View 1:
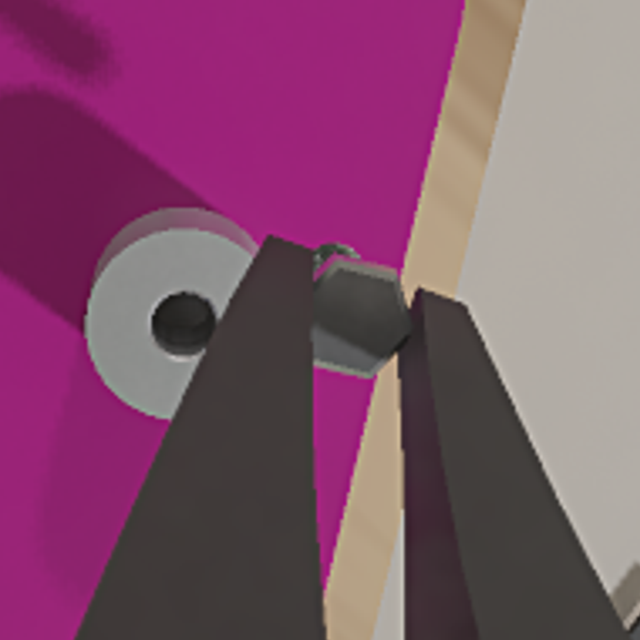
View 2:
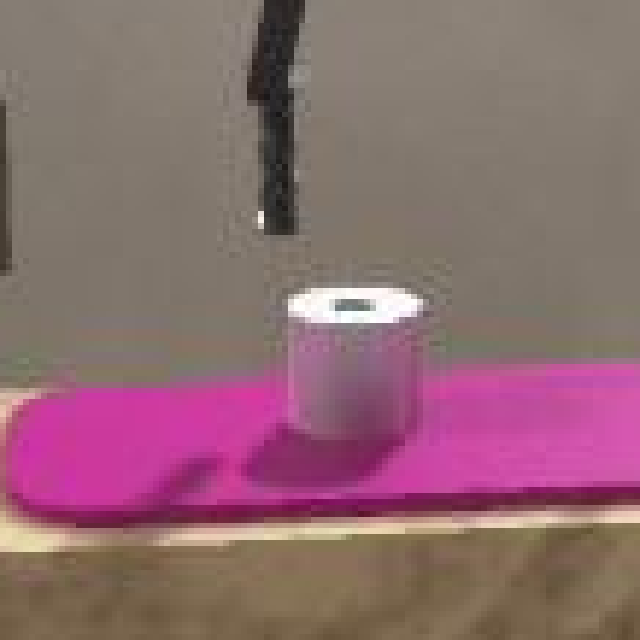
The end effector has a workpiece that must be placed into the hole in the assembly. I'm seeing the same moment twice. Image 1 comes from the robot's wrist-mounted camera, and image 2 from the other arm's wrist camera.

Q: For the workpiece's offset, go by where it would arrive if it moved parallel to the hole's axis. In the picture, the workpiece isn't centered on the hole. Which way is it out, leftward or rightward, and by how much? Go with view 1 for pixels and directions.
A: Rightward, 12 mm
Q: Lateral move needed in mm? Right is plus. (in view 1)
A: -12 mm
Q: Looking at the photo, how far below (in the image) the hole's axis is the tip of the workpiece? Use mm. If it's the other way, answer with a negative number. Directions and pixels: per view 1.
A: -5
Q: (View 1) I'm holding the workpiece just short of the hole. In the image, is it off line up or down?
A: up
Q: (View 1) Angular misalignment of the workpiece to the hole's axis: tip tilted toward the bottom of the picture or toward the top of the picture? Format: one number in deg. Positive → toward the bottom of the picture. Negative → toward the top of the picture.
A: 0
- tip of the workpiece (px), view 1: [332, 271]
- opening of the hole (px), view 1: [183, 325]
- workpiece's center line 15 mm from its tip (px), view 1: [346, 302]
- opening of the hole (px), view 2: [353, 305]
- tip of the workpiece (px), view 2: [278, 232]
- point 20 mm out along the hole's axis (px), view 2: [351, 144]
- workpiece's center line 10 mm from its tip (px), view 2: [277, 153]
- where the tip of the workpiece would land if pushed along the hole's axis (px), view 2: [279, 284]
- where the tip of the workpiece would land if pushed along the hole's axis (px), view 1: [326, 259]
